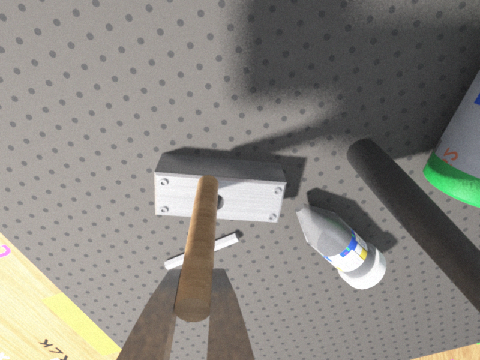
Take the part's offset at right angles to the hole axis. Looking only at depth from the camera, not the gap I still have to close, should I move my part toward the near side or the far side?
Toward the far side.
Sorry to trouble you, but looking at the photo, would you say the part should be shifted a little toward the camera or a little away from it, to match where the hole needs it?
away
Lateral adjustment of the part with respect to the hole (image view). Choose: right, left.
Right
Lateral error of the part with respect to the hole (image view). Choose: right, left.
Left
